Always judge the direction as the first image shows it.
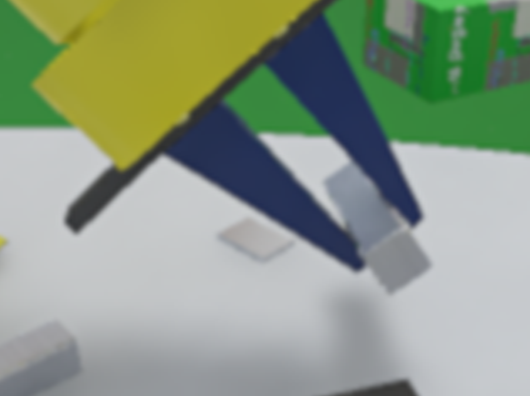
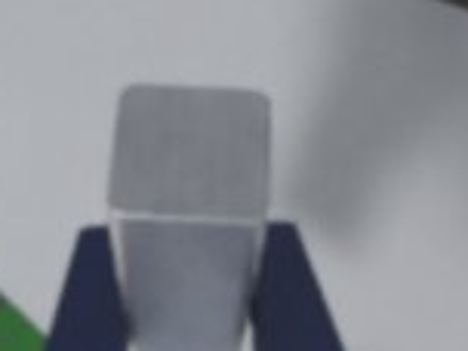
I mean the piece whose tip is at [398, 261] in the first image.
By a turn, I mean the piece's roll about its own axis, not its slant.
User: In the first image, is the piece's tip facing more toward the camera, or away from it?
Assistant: Toward

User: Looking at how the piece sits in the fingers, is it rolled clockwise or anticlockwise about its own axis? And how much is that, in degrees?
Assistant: Clockwise, 5.6 deg
